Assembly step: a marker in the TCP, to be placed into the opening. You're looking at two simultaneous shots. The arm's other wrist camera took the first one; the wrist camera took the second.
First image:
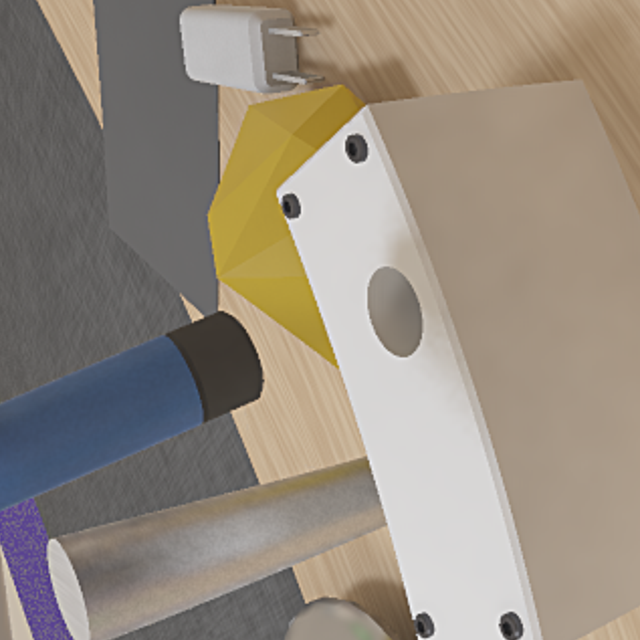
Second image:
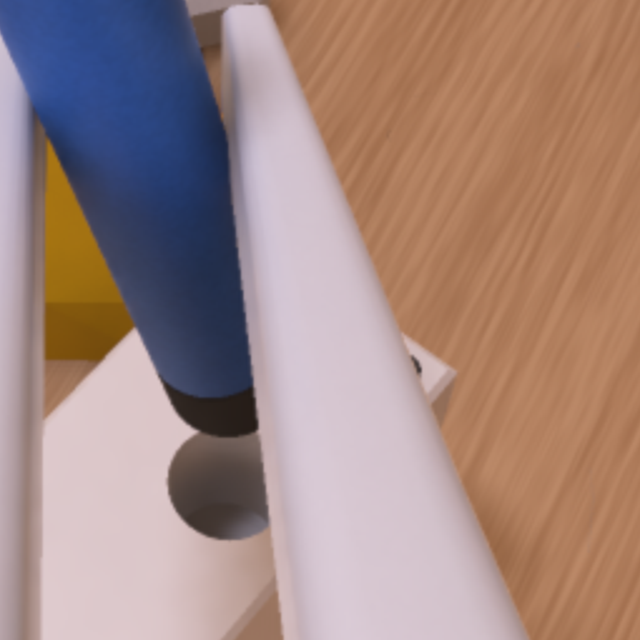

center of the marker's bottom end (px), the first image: (243, 353)
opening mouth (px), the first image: (394, 312)
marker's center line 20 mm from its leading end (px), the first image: (131, 401)
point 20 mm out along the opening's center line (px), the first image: (299, 337)
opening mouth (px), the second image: (228, 481)
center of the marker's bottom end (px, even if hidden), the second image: (233, 379)
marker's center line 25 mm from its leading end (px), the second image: (192, 273)
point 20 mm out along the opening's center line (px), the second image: (231, 417)
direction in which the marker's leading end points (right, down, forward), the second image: [0.22, 0.56, 0.80]
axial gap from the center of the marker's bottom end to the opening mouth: 0.031 m
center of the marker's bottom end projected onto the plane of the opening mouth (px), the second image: (228, 483)
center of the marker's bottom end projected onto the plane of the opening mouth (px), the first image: (394, 312)

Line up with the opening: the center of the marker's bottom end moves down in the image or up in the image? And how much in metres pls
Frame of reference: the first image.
0.000 m
